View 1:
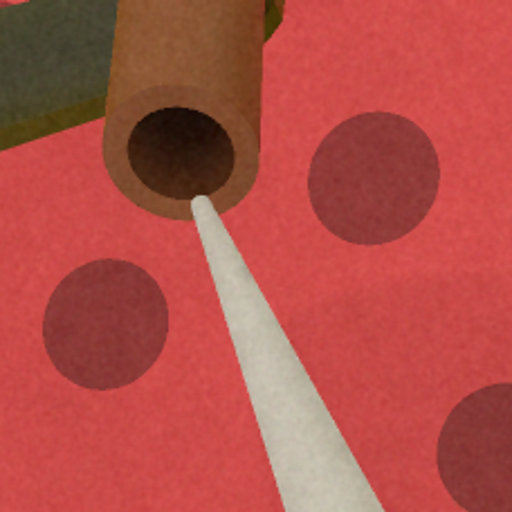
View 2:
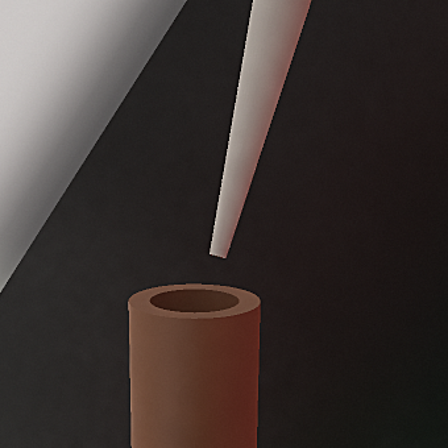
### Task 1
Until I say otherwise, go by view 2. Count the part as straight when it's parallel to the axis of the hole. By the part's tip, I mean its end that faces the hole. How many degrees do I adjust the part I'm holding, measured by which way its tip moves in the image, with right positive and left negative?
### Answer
14°

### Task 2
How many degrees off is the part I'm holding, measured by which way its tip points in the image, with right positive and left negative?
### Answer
-14°

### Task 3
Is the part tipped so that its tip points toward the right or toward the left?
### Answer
Its tip points toward the left.

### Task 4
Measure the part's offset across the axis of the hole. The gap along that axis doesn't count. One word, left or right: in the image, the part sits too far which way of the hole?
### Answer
right

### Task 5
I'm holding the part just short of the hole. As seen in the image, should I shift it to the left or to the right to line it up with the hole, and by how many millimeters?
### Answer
To the left, 2.4 mm

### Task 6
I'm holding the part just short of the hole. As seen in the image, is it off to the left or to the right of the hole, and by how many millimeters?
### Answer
To the right, 2.4 mm

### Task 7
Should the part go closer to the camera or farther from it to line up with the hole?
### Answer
Closer

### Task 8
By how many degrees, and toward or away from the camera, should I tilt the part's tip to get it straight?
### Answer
15 degrees, away from the camera.

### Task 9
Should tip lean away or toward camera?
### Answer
away

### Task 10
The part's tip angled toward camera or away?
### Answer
toward
